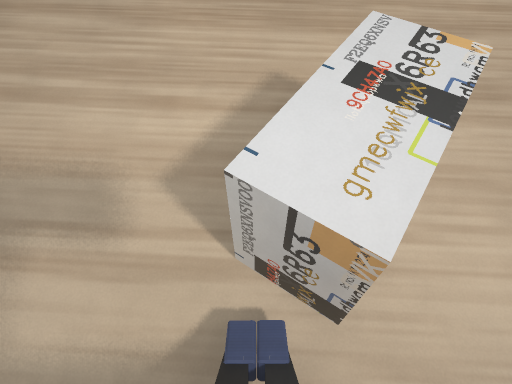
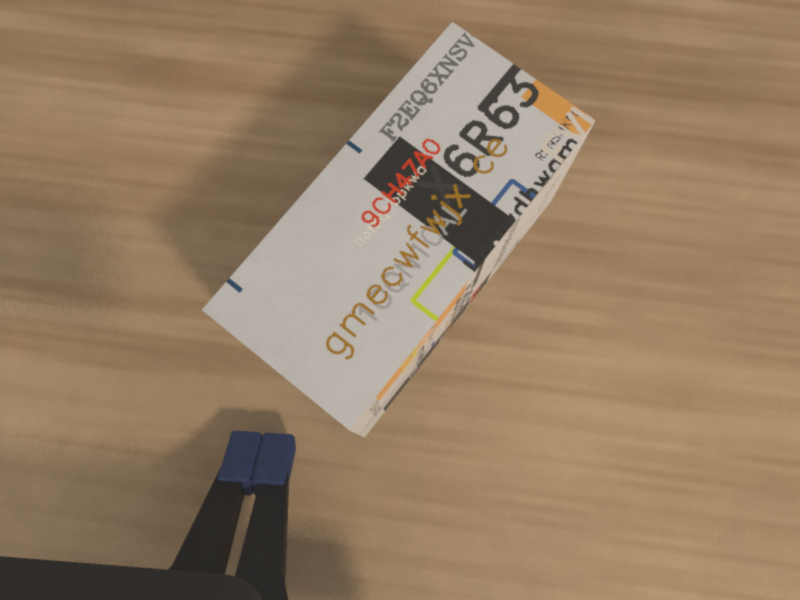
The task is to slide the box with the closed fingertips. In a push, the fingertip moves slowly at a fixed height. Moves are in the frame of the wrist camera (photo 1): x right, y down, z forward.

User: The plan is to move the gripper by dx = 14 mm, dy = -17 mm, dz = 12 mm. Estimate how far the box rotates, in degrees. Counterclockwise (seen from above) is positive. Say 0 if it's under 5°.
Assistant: 0

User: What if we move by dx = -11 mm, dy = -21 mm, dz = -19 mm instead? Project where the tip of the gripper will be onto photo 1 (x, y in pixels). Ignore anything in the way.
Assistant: (213, 277)
